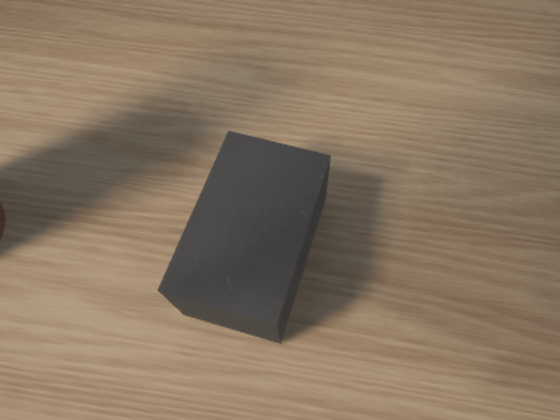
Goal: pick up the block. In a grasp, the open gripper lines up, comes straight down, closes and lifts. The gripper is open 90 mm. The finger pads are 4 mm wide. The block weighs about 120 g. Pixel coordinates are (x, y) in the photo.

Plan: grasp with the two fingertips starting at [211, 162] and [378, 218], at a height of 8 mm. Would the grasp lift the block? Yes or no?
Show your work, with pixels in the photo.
Way in: clear.
The fingers overlap it by 29 mm from their tips.
Width at the pads: 46 mm
Once gripped, the pads press on it head-on.
Weight: about 120 g
Center of mass: [254, 237], 38 mm horizontally from the middle of where it's gripped
The pads can hold that.
Answer: Yes
